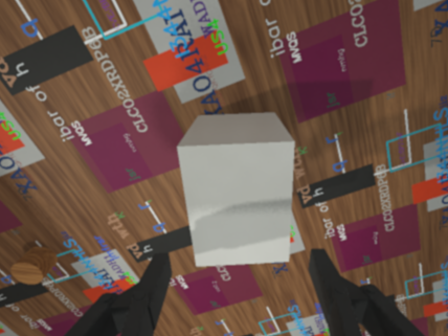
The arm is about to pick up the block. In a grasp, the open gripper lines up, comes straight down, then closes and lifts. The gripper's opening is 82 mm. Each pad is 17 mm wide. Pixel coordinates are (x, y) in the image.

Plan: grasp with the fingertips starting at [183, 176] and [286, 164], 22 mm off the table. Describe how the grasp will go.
It's held firmly, and lifts cleanly.
